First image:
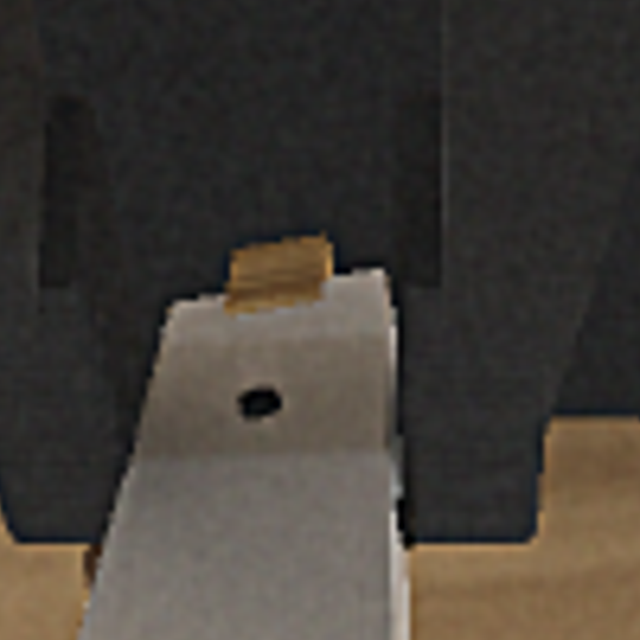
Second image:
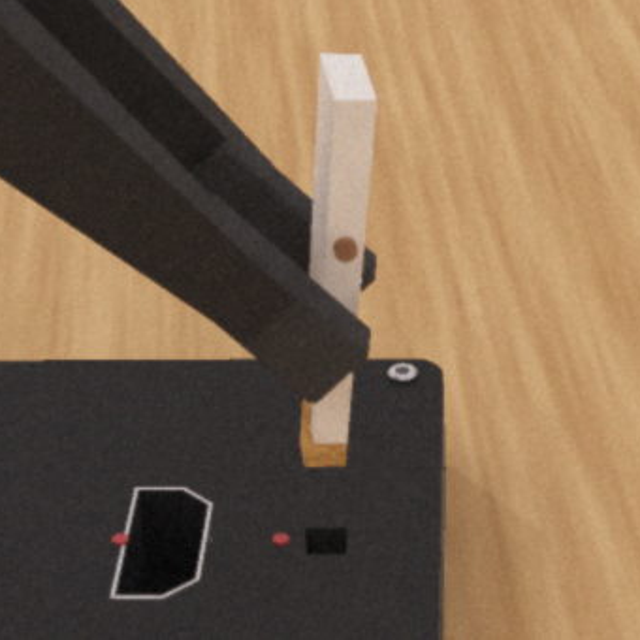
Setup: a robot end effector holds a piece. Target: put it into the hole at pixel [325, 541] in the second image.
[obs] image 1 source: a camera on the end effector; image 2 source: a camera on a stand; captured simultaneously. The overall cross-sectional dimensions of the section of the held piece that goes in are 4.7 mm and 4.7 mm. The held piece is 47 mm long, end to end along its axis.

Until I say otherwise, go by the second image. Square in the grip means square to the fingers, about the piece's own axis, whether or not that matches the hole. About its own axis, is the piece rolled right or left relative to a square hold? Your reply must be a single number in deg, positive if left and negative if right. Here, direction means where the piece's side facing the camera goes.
-10

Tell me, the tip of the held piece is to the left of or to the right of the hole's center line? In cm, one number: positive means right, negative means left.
0.0

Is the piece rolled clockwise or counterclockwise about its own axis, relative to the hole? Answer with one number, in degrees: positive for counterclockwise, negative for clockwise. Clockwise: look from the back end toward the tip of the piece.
10

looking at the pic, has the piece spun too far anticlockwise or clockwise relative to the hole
anticlockwise

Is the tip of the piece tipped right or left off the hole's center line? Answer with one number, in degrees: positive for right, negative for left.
-6

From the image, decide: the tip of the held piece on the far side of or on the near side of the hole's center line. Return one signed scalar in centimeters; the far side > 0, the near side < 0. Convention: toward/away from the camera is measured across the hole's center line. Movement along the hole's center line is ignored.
-0.8

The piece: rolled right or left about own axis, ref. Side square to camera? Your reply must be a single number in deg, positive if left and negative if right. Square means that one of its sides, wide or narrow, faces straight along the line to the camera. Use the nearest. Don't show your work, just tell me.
-9

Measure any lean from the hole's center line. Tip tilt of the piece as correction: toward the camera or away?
As correction, the tip should be tilted 3° away from the camera.
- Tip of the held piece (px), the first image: (289, 283)
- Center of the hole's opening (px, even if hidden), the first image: (460, 182)
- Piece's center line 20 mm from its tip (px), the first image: (270, 451)
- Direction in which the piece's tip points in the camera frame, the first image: [0.00, -0.50, 0.86]
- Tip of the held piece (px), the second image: (322, 455)
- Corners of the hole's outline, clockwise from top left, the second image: (305, 528), (347, 528), (345, 554), (302, 554)
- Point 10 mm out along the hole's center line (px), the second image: (321, 472)
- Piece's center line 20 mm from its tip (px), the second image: (332, 301)
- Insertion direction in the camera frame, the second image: [0.04, 0.90, 0.44]
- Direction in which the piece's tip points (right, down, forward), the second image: [-0.06, 0.92, 0.40]
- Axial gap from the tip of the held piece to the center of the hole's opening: 1.8 cm
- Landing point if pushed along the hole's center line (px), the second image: (328, 581)
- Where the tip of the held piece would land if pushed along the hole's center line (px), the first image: (320, 195)
